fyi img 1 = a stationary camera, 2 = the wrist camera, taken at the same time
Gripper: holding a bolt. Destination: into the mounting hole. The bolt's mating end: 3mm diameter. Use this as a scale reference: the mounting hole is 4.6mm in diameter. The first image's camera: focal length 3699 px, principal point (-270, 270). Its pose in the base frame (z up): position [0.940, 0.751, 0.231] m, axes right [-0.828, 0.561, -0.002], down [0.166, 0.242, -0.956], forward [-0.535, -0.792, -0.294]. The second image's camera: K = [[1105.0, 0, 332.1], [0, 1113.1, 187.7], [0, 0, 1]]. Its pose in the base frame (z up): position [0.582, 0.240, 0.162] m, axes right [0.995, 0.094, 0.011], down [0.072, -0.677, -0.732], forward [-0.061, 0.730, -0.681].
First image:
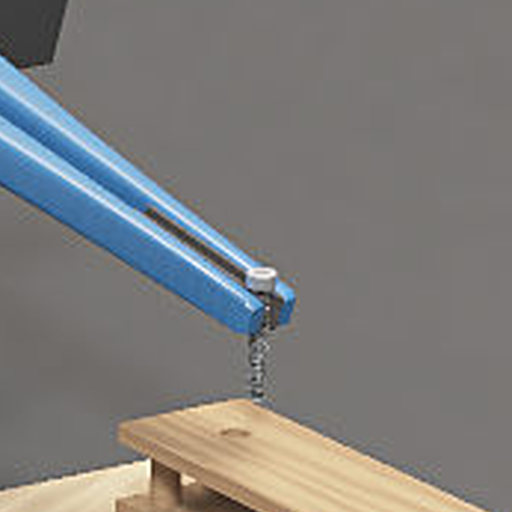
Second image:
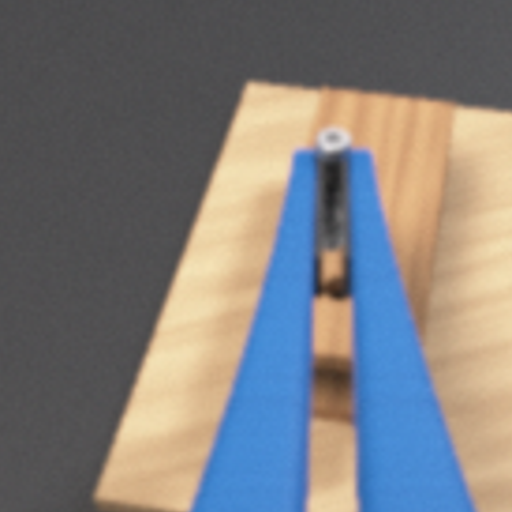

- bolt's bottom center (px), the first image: (255, 397)
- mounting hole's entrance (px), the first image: (235, 431)
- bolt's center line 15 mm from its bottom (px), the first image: (259, 304)
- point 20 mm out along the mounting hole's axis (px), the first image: (240, 307)
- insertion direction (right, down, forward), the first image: [0.00, 0.96, 0.29]
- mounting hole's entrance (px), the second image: (338, 287)
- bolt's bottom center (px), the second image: (331, 245)
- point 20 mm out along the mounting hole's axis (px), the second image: (340, 187)
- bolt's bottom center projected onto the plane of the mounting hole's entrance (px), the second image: (330, 273)
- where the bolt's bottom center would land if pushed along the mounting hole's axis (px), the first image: (254, 434)
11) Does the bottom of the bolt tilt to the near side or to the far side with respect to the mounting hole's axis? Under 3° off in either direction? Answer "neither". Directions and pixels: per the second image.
neither
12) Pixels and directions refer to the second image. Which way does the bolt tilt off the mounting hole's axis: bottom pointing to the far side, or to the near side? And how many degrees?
1° to the near side
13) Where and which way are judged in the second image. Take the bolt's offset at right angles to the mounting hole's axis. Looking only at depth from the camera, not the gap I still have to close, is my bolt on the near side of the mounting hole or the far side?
It's on the far side.
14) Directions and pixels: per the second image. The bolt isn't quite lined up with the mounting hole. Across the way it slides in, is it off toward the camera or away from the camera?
away
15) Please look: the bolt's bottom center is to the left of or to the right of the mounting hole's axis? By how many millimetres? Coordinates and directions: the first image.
2.8 mm right
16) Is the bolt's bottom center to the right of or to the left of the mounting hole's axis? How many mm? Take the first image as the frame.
2.8 mm right
